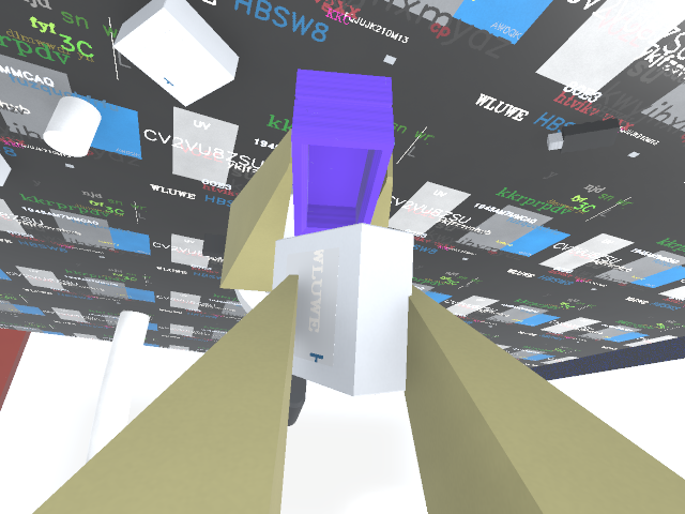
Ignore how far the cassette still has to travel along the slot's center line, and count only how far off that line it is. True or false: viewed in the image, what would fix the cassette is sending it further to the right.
False
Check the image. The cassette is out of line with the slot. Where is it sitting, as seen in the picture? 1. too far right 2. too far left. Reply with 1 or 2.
1
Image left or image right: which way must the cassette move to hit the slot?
Image left
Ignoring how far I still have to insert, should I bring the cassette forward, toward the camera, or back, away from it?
I should bring it back.
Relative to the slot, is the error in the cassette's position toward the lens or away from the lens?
Toward the lens
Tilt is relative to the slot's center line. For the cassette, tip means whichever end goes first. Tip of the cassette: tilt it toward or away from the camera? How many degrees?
Away, 19°
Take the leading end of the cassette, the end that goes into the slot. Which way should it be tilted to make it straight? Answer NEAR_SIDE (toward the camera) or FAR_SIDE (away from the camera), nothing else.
FAR_SIDE
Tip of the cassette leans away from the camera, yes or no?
No
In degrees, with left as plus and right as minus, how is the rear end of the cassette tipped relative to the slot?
+2°
